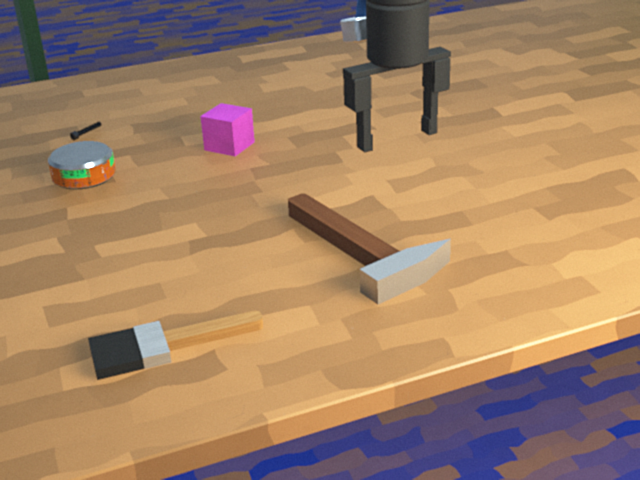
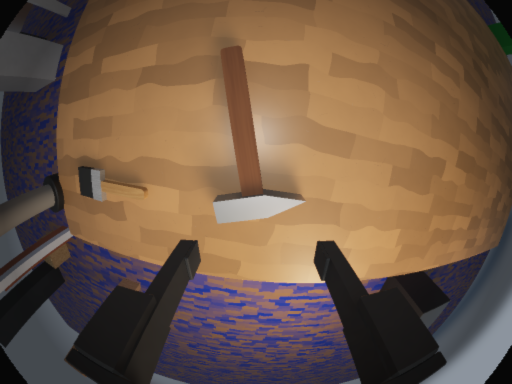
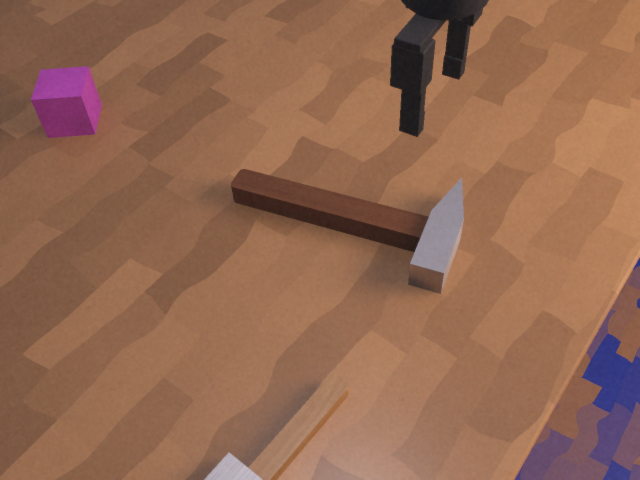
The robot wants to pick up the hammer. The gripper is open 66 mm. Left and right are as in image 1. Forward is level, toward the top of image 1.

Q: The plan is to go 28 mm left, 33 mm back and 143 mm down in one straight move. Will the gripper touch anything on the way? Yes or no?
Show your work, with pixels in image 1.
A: Path of the gripper's tip: (397, 140) to (372, 278)
Height above the table: 156 mm to 12 mm
After 133 mm, a finger hits the hammer at (405, 257).
Answer: Yes
